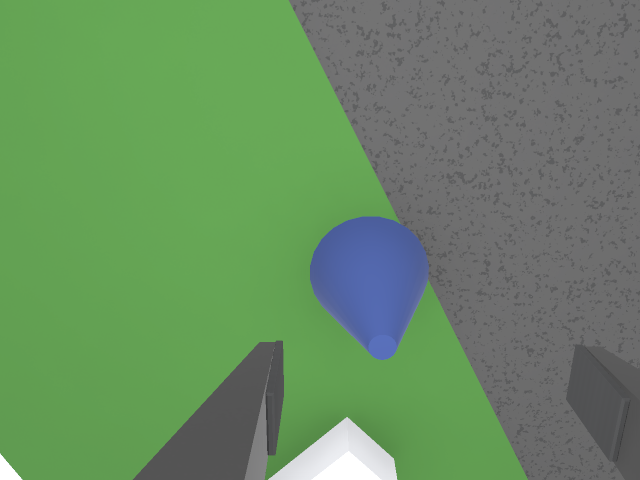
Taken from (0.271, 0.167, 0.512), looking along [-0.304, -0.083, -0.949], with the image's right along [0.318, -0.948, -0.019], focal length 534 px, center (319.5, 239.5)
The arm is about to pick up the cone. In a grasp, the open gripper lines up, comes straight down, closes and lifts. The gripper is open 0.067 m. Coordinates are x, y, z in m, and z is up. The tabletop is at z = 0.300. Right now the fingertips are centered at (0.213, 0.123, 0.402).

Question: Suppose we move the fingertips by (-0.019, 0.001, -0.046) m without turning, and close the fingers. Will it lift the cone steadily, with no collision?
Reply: Yes.
